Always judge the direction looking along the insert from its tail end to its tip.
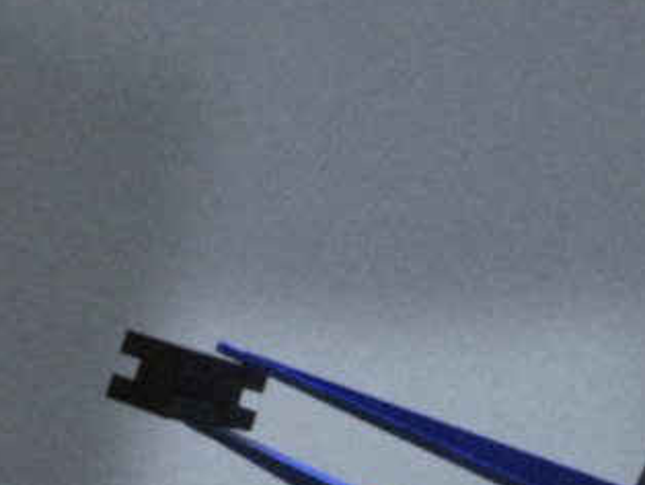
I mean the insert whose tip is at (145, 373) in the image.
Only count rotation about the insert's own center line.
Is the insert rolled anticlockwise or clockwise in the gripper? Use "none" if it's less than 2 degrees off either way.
Clockwise
